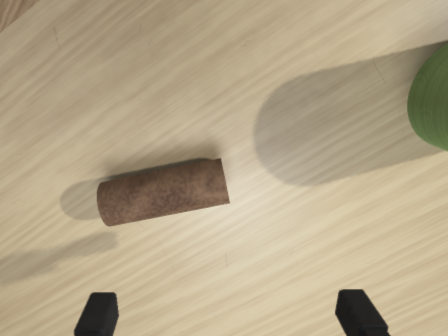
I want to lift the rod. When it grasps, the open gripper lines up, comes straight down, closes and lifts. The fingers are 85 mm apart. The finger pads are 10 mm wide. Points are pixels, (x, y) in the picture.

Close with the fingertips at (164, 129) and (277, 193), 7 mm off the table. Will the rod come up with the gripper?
No
